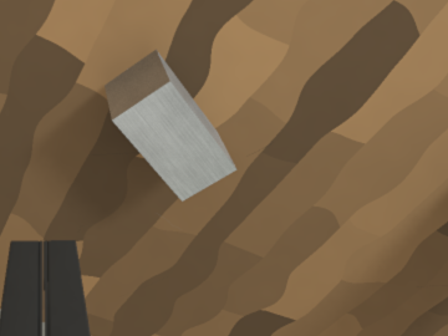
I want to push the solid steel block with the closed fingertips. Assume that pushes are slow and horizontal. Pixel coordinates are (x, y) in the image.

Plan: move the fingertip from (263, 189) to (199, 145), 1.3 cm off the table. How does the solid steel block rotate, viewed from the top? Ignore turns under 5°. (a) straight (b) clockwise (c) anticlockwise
a
